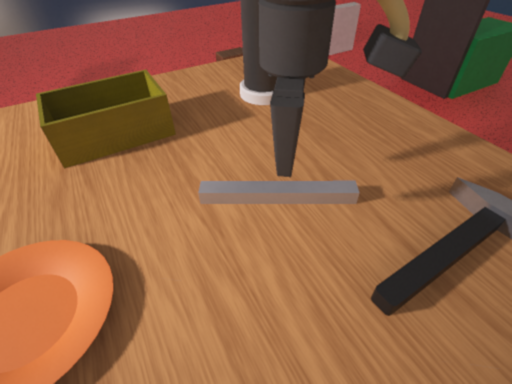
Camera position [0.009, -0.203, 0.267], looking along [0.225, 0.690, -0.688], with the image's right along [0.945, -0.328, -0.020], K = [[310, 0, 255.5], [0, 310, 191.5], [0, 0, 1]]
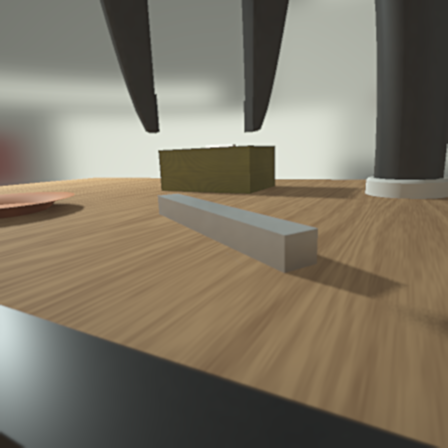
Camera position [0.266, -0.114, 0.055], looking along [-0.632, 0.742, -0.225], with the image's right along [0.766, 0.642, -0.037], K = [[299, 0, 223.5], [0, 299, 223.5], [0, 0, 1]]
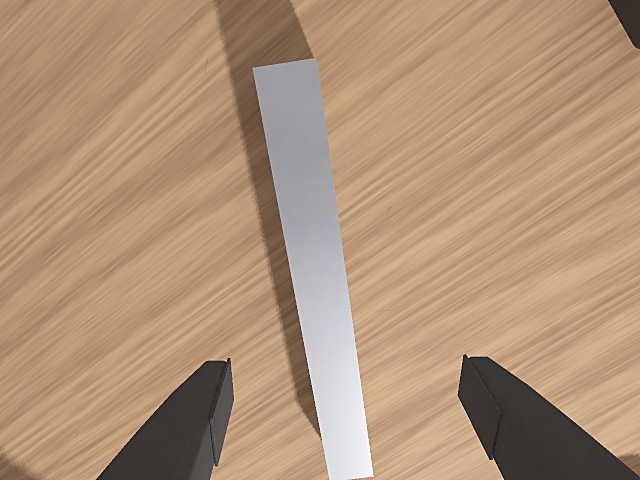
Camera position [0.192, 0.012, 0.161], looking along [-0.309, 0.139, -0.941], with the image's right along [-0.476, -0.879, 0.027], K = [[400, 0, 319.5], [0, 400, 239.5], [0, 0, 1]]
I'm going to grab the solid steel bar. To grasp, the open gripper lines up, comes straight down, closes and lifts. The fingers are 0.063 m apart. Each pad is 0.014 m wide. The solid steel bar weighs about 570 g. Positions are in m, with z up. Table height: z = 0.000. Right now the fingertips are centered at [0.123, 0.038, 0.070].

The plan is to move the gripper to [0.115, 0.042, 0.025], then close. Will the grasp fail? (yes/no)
yes
